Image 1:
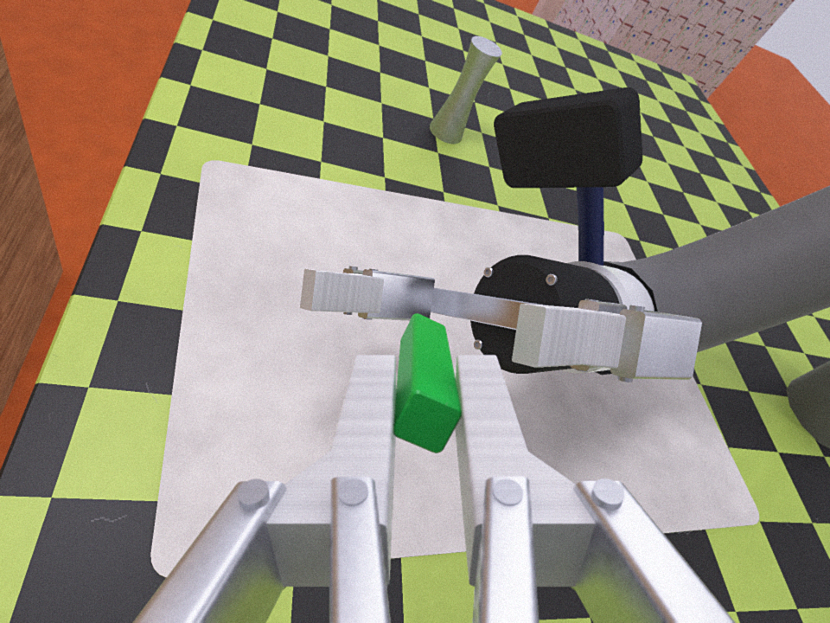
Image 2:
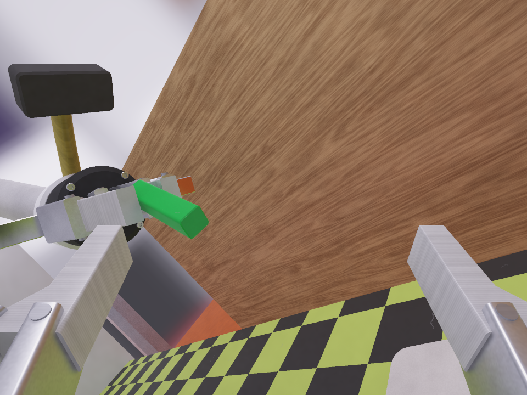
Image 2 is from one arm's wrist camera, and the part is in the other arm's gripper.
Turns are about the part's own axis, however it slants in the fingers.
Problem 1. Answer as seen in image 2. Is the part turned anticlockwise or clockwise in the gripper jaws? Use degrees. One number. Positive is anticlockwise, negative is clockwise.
+25

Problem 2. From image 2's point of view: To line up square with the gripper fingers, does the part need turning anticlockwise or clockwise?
Clockwise
